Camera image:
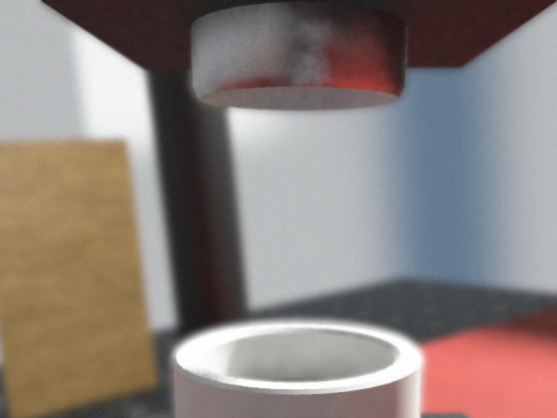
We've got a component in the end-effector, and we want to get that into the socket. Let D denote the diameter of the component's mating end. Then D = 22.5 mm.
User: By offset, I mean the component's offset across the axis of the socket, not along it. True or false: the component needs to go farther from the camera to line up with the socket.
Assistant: True
